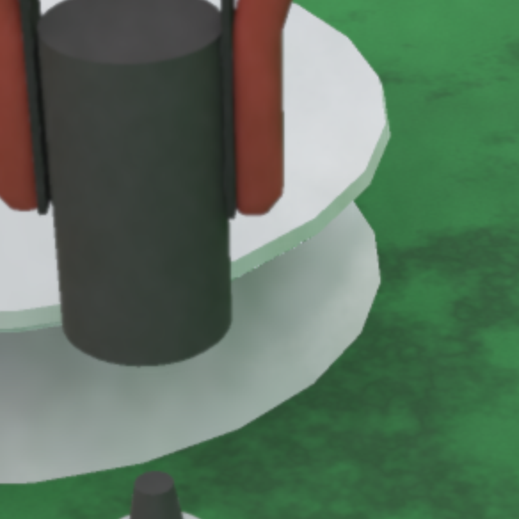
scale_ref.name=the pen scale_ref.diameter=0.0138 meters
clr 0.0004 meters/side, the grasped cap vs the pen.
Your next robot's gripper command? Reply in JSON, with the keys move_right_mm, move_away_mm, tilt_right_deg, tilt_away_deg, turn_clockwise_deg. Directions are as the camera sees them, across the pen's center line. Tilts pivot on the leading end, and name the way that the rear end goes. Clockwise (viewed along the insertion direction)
{"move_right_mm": -0.2, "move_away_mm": 0.1, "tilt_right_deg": 0, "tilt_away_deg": 0, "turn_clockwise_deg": 0}
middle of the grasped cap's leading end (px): (147, 321)
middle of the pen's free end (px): (154, 482)
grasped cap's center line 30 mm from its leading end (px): (132, 41)
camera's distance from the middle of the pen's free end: 21.2 cm
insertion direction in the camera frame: [0.00, 0.82, 0.57]
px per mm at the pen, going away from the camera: 5.7
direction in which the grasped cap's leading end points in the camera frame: [0.00, 0.82, 0.58]
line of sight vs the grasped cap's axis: 58°
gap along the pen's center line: 20.0 mm
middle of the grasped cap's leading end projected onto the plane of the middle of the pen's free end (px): (156, 482)
